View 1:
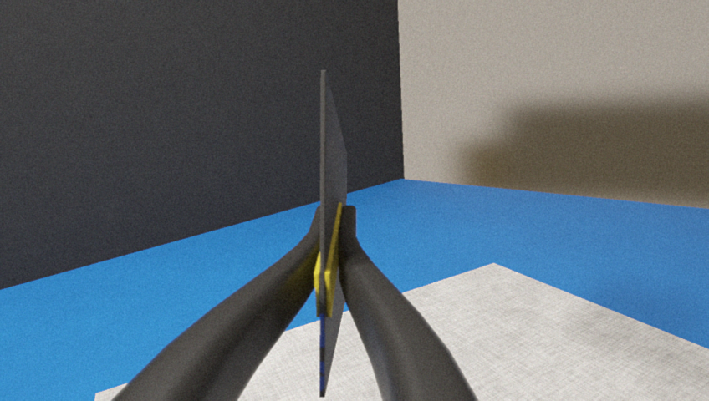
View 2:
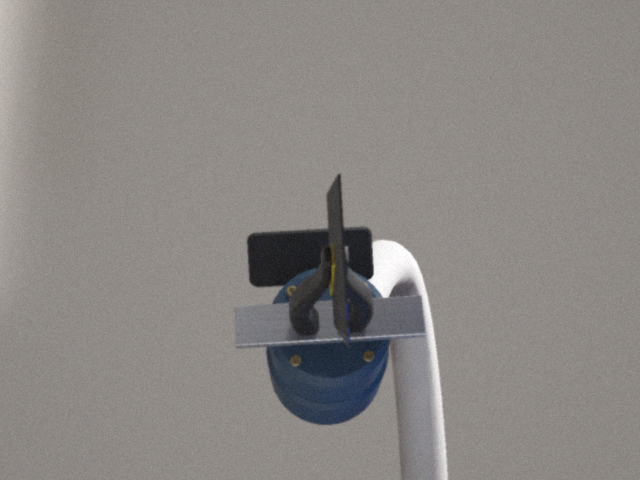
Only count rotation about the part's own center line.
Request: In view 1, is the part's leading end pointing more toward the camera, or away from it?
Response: Away
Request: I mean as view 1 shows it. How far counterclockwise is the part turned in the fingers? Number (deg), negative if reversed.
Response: 0
